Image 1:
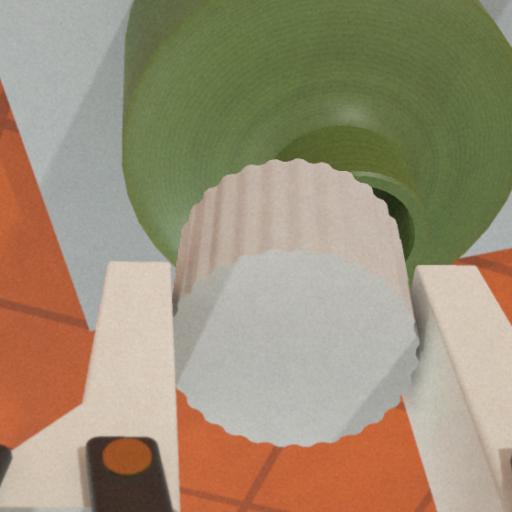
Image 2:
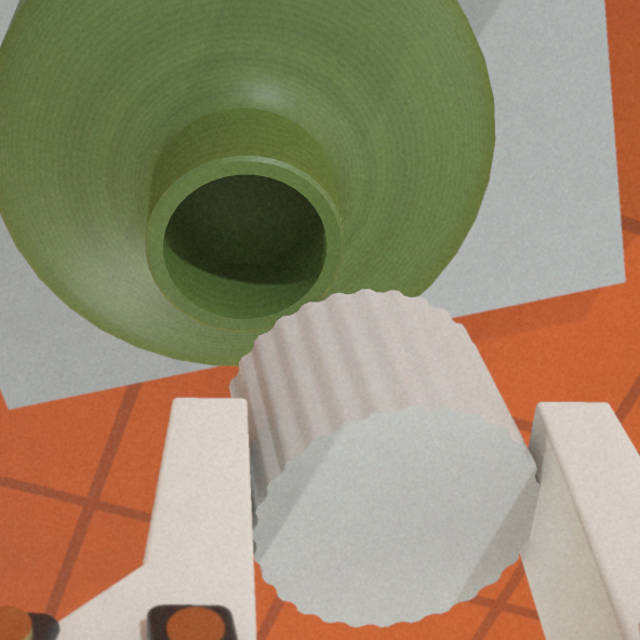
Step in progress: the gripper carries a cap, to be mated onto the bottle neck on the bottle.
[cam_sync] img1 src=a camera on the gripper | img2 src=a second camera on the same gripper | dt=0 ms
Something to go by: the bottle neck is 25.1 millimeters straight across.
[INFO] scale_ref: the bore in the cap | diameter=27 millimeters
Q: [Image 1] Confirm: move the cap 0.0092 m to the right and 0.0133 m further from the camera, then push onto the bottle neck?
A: No. Swing the cap's back end 6 degrees to the right and 3 degrees further from the camera, pivoting on its leading end. Then make that move, and guide it straight on.
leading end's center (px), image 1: (289, 255)
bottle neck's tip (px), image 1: (350, 240)
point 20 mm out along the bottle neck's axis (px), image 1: (373, 320)
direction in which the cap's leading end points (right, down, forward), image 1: [0.09, -0.52, 0.85]
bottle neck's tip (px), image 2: (245, 249)
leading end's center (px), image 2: (355, 399)
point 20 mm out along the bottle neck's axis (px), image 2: (249, 335)
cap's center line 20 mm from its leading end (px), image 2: (394, 514)
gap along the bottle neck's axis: 0.0183 m
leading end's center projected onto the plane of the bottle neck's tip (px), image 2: (341, 317)
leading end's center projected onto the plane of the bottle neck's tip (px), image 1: (274, 186)
